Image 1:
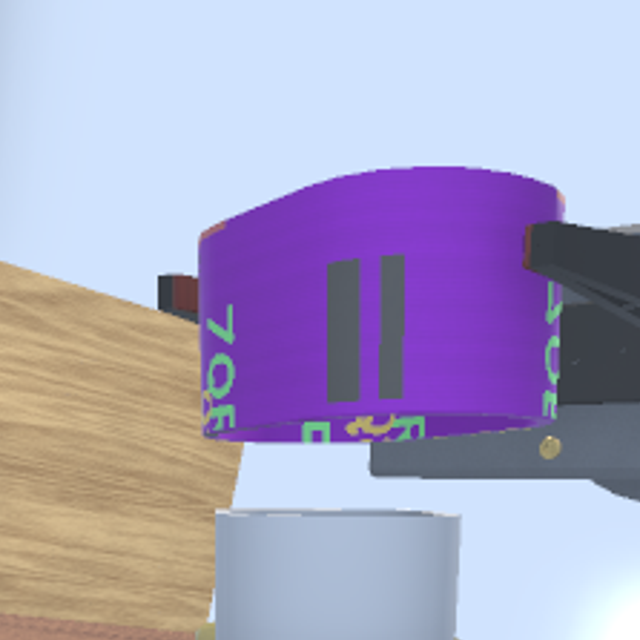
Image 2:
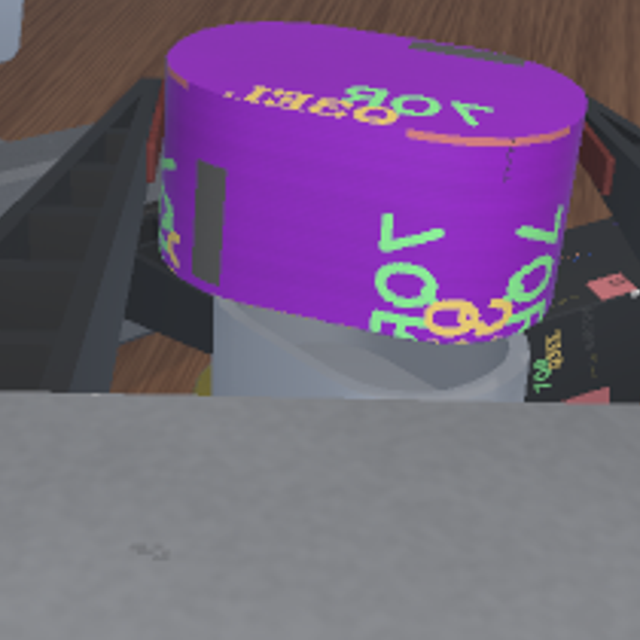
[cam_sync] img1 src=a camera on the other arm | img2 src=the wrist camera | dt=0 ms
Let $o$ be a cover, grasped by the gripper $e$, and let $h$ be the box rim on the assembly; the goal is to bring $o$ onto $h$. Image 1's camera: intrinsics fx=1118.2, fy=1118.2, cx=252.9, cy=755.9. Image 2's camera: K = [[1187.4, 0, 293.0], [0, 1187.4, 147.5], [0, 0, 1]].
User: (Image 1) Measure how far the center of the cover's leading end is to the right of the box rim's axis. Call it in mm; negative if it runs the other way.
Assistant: 6

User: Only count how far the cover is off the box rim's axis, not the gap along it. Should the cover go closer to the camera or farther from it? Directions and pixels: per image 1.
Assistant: Closer

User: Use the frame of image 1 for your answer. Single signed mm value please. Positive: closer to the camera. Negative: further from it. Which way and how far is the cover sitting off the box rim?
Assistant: -3

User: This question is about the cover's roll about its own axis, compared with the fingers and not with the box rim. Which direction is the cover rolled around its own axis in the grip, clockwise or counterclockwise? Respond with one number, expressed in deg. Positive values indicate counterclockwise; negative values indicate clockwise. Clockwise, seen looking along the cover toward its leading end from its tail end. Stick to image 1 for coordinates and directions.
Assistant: -18

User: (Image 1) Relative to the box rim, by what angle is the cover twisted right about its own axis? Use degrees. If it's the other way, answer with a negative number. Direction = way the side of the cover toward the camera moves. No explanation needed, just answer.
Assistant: 32

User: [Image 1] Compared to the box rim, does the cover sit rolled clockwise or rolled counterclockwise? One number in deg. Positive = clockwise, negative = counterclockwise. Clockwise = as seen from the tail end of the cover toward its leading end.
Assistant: -32

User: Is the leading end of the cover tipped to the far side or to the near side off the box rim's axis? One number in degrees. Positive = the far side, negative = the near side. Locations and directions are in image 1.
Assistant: -2

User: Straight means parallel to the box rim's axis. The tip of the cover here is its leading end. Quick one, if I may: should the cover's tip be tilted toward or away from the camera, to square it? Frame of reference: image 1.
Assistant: Away

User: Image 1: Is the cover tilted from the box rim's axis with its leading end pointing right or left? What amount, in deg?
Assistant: right, 1°

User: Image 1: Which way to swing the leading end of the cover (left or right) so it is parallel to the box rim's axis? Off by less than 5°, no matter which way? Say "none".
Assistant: none
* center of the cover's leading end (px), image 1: (368, 430)
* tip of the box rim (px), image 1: (330, 512)
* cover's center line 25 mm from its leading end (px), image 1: (370, 256)
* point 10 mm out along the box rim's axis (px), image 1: (331, 444)
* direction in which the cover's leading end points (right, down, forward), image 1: [0.01, 0.98, 0.20]
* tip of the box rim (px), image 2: (366, 313)
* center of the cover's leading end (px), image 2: (354, 259)
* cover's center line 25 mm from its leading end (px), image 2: (371, 101)
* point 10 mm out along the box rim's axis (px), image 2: (370, 256)
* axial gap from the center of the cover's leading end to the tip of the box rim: 12 mm
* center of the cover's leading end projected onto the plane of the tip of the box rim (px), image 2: (349, 330)
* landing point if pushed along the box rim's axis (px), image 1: (366, 511)

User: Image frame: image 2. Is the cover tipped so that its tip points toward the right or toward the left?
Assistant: Its tip points toward the left.

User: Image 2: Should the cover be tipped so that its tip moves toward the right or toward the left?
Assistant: Its tip should move toward the right.

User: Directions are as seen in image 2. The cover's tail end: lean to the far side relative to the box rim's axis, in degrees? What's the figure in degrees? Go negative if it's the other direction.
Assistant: -1
